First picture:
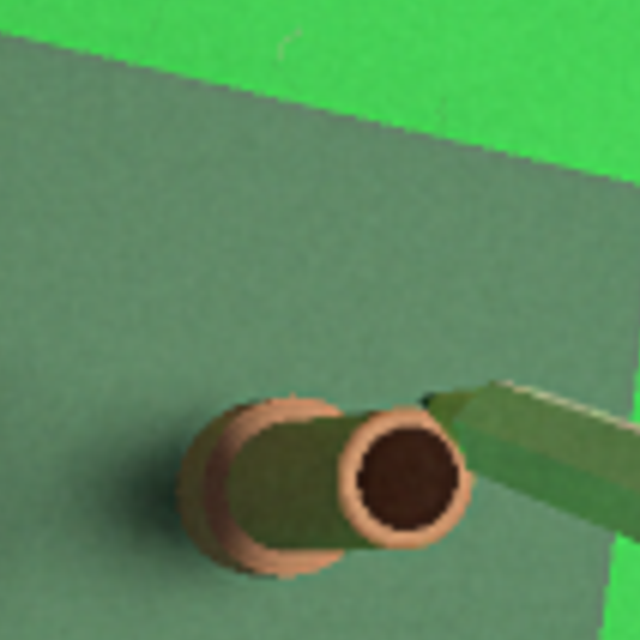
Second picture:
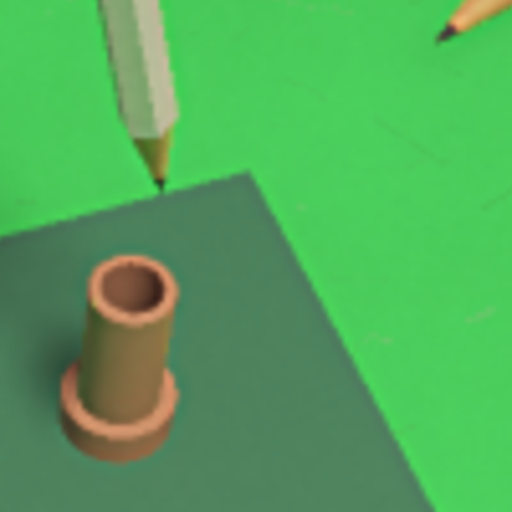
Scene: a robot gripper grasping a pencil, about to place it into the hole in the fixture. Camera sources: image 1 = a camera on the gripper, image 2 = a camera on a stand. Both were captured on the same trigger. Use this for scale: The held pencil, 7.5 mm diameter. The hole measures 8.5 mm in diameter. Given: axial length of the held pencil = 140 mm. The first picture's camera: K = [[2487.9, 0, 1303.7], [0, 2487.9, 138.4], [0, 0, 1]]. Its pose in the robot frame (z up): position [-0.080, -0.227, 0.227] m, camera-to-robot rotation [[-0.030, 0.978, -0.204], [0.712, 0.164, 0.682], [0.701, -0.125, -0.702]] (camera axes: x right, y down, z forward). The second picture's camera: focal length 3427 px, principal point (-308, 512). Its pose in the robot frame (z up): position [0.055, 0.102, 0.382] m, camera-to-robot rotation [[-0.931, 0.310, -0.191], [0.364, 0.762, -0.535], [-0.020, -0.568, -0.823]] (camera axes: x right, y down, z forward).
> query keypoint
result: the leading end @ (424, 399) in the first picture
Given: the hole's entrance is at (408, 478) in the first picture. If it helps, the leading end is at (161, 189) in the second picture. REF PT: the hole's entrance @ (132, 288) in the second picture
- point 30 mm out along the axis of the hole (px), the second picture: (153, 135)
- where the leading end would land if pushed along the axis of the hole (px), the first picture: (356, 407)

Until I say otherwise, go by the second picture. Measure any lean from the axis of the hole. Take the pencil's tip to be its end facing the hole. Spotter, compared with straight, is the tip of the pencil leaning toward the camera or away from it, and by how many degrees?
Away from the camera, 4°

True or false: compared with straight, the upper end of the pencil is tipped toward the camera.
True
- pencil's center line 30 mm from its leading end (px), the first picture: (593, 464)
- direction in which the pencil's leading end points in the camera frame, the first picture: [-0.65, -0.06, 0.76]

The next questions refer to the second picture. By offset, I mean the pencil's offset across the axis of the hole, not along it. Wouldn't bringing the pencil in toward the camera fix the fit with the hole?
Yes

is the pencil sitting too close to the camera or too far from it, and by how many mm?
too far from the camera, 6.9 mm
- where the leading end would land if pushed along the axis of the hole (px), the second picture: (153, 248)
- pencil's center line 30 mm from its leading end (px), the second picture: (133, 37)

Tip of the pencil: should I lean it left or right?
Left.

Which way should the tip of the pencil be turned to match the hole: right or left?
Left
